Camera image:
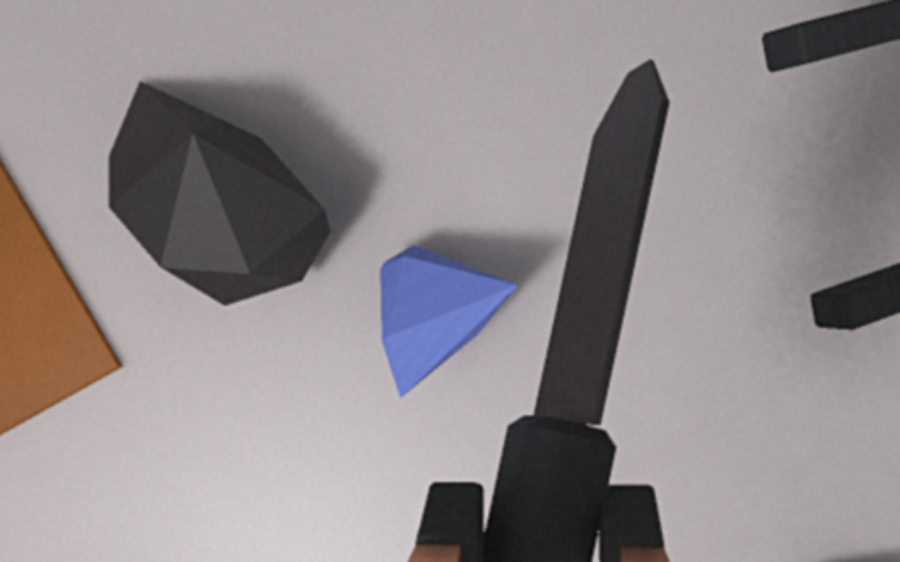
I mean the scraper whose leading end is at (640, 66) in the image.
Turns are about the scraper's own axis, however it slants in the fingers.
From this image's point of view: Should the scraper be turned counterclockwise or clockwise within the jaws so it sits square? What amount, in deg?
21° counterclockwise
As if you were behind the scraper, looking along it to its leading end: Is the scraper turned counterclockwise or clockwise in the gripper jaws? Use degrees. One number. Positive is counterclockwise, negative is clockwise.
-21
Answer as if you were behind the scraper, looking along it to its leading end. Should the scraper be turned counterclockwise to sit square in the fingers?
Yes
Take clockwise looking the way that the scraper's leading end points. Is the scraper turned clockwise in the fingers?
Yes
